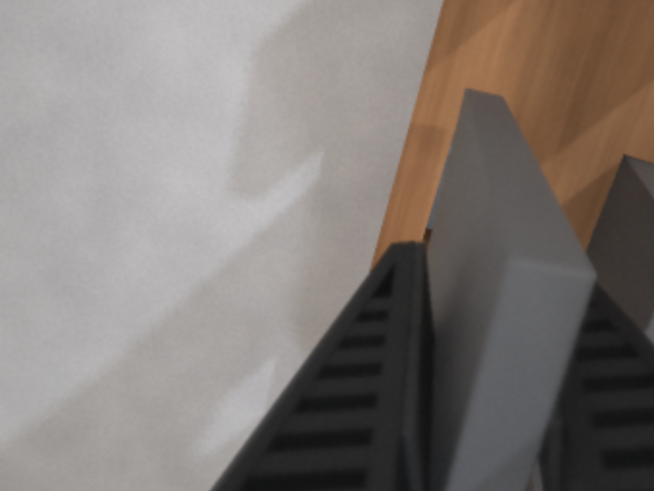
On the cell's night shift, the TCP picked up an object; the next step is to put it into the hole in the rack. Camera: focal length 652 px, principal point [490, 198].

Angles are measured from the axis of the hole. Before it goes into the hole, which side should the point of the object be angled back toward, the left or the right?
It should be angled back toward the right.

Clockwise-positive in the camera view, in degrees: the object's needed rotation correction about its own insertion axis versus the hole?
3°

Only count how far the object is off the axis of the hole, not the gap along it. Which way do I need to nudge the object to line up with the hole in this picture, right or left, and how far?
Left, 0.9 mm

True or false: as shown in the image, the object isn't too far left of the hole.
True

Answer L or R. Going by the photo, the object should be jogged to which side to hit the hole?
L

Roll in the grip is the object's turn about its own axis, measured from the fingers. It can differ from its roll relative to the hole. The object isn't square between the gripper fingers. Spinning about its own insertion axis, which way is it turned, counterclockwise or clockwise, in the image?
clockwise

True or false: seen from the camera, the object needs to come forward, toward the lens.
False

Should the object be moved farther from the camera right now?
Yes
